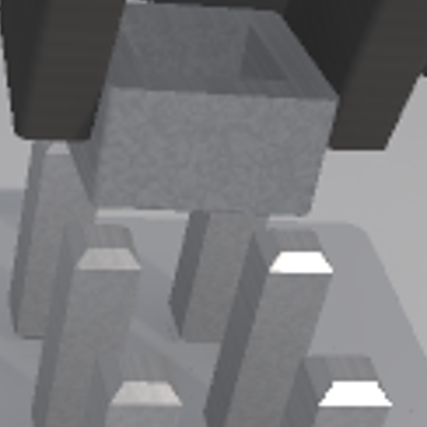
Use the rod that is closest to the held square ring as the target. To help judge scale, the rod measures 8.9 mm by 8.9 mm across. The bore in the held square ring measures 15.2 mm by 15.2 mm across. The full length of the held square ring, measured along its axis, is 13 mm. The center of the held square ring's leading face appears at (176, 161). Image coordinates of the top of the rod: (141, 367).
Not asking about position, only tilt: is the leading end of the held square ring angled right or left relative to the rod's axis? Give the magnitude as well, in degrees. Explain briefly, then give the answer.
Leading end at (176, 161)
10 mm back along its center line: (193, 75)
If it were straight, that would be at (194, 81)
The difference has a component of 2.2 px left
At about 9.51 px/mm, that's 2.2 / 9.51 = 0.2 mm
Its rear end leans asin(0.2 / 10) = 1° that way, so its leading end points right
Final answer: right, 1 degree
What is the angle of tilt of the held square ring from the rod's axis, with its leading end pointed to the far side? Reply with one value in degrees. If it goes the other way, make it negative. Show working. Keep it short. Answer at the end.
Leading end at (176, 161)
10 mm back along its center line: (193, 75)
If it were straight, that would be at (194, 81)
The difference has a component of 6.4 px to the far side
At about 4.8 px/mm, that's 6.4 / 4.8 = 1.3 mm
Its rear end leans asin(1.3 / 10) = 7° that way, so its leading end points to the near side
Final answer: -7
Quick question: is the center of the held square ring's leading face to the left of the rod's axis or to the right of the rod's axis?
left
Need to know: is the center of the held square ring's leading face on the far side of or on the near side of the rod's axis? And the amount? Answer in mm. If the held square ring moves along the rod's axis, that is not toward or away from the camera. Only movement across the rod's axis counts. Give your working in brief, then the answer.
Leading end at (176, 161), rod at (141, 367)
Gap along the axis ≈ 26.7 mm
Pushed straight on, it lands at (134, 347)
Its miss has a component of 18.0 px to the far side
Scale that way ≈ 5.3 px/mm
Offset = 18.0 / 5.3 = 3.4 mm
Final answer: far side, 3.4 mm
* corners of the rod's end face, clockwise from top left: (116, 353), (158, 353), (167, 382), (124, 382)
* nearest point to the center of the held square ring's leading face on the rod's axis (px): (185, 180)
